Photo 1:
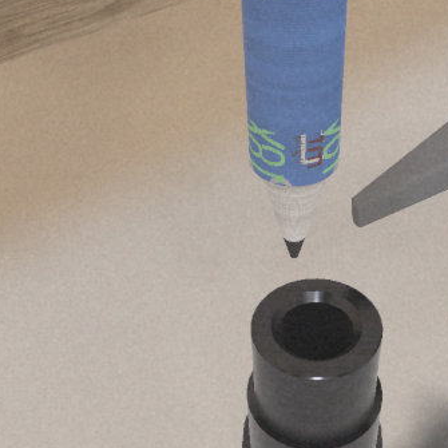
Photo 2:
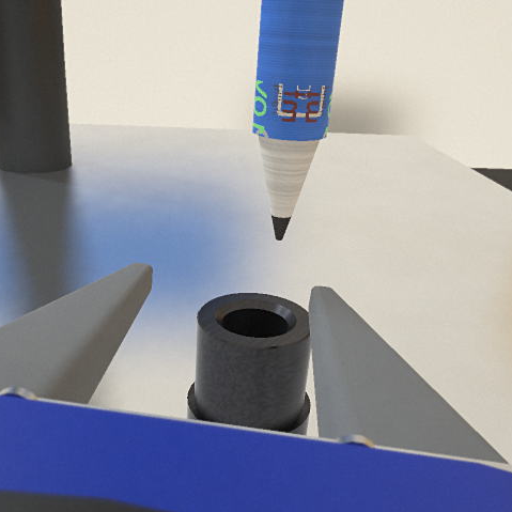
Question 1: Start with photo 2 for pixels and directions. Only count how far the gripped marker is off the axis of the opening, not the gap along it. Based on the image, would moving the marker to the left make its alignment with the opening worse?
No
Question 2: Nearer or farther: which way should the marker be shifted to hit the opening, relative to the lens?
Nearer
